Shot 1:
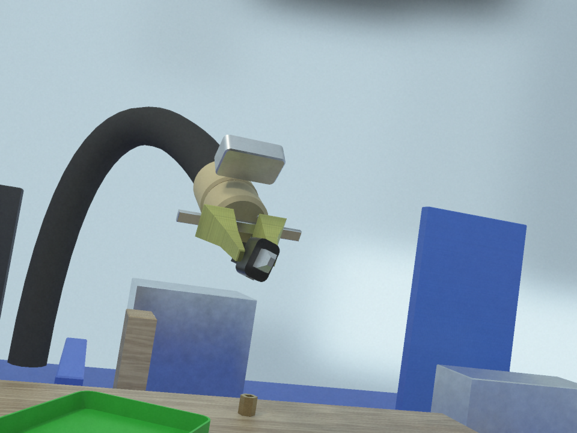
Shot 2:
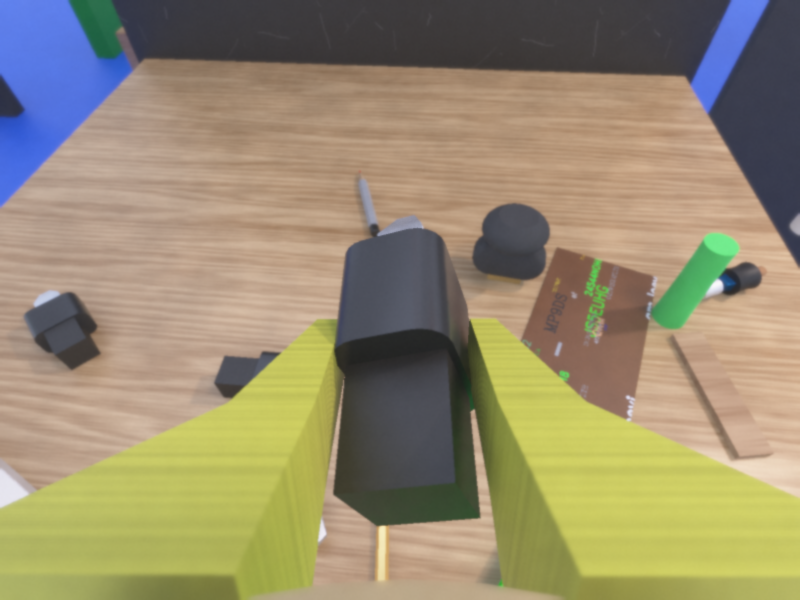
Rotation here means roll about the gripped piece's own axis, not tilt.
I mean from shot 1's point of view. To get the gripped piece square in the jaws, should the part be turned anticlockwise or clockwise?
anticlockwise
